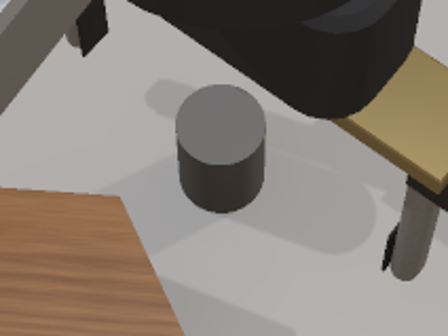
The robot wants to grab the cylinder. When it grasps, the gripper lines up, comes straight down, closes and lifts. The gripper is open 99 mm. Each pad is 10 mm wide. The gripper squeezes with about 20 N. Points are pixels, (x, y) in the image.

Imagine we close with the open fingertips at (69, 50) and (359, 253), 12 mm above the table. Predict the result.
It's held firmly, and lifts cleanly.
